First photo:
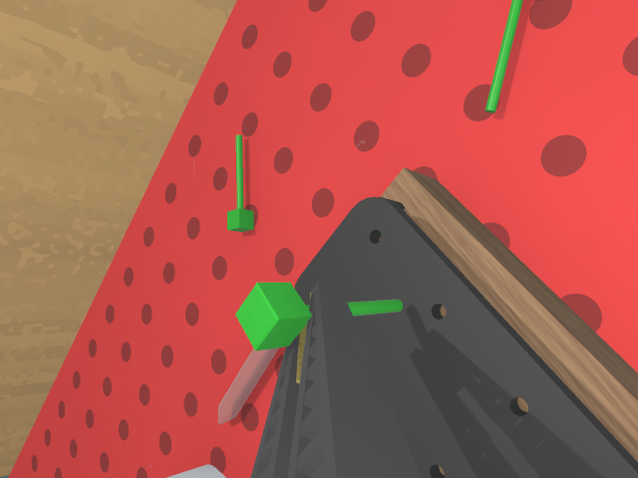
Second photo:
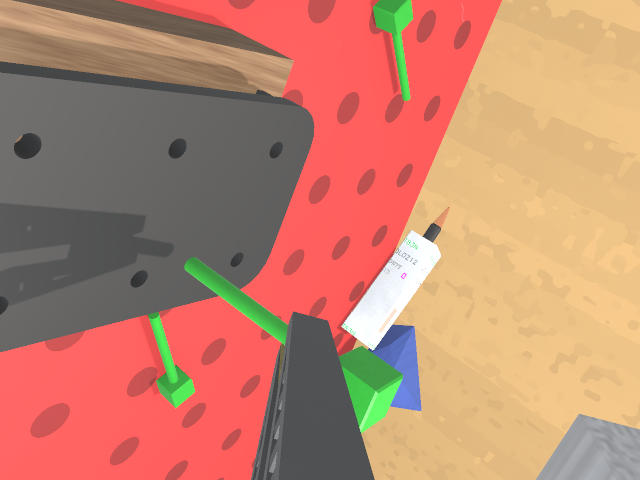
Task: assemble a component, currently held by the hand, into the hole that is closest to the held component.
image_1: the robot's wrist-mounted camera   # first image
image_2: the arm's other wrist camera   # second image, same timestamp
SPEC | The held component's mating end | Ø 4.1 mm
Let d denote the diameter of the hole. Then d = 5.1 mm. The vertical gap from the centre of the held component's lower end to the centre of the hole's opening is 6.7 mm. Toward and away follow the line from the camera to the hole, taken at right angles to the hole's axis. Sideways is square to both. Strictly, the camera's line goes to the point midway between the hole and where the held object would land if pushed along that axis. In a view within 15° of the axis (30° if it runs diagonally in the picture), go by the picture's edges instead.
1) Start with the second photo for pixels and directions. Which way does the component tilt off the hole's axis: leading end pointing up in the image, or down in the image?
Down
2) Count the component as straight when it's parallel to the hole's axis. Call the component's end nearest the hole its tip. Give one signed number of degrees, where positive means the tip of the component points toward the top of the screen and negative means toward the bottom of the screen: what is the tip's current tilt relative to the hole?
-2
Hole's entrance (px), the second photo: (139,279)
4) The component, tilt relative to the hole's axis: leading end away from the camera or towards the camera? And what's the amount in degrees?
Away, 1°
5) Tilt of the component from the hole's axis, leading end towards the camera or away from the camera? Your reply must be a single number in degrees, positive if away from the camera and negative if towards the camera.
1
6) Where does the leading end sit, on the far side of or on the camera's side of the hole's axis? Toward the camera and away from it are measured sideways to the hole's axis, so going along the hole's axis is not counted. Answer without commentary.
Far side
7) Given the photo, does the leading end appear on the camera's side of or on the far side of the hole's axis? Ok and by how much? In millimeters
Far side, 2.9 mm
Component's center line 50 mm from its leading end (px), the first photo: (286,314)
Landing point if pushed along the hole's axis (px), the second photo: (174,250)
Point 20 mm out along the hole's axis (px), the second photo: (190,323)
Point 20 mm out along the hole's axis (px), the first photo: (406,313)
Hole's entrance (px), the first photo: (438,311)
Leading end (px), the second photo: (190,264)
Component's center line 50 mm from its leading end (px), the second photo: (343,377)
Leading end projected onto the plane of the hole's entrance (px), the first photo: (408,305)
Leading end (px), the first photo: (397,305)
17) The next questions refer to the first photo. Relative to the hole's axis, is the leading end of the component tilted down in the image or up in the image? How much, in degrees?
Up, 1°
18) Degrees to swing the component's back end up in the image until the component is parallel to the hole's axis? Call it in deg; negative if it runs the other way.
1
